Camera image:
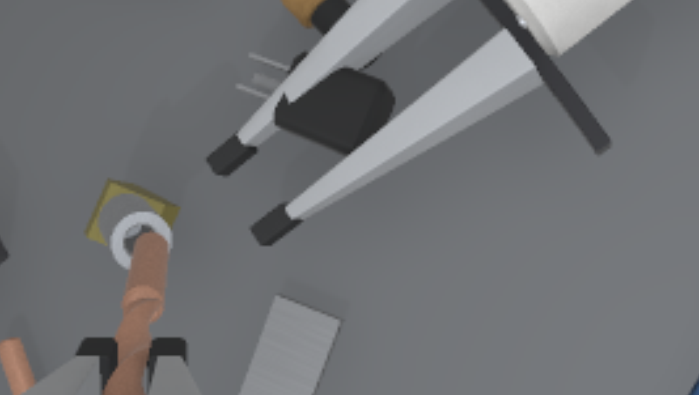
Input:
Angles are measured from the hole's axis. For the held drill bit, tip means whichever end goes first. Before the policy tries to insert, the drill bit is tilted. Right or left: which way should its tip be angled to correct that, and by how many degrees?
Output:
Left, 15 degrees

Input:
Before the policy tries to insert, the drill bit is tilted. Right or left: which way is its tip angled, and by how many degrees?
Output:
Right, 15 degrees

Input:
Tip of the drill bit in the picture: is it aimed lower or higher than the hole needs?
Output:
higher

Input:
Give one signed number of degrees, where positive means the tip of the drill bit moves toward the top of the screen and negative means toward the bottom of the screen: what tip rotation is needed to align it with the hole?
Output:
-3

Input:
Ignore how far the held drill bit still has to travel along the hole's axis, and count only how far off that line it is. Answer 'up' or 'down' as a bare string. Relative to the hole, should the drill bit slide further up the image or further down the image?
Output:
down

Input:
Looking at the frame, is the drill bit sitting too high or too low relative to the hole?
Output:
Too high

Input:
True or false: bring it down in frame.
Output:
True
